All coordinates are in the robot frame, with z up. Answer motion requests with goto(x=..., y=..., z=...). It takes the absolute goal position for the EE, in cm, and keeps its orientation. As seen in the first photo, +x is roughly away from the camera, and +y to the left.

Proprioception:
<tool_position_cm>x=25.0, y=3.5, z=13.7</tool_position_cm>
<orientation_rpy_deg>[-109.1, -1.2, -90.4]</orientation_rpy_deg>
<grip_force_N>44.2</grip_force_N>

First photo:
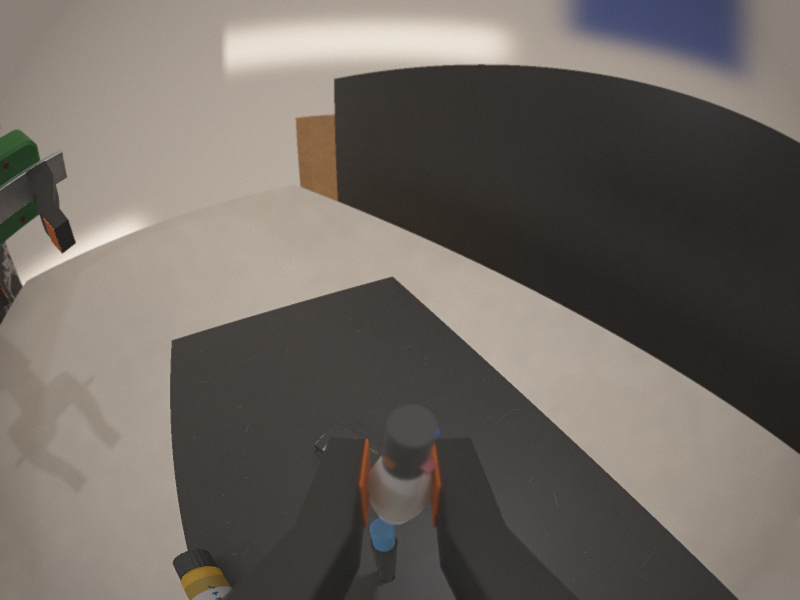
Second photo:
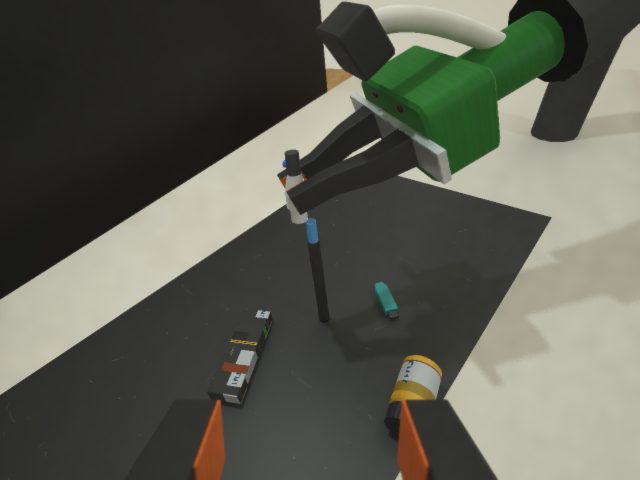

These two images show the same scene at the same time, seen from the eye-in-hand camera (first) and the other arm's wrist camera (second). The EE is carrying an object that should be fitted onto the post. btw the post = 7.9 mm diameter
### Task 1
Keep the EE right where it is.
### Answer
goto(x=25.0, y=3.5, z=13.7)
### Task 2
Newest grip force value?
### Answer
44.2 N
